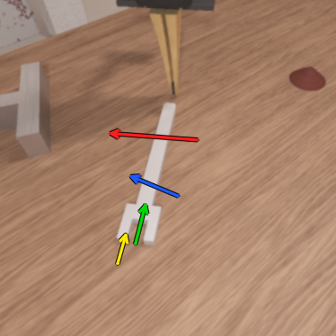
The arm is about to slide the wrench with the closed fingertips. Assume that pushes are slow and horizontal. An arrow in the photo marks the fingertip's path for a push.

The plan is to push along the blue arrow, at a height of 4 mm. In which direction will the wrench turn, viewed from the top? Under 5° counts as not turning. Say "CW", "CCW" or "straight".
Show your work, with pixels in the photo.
The push goes from [177, 195] to [131, 176].
In the photo, it goes mostly left.
The center of mass is at [154, 168].
The push's line passes below the center of mass.
Pushing left, below the center of mass, turns it clockwise.
Answer: CW
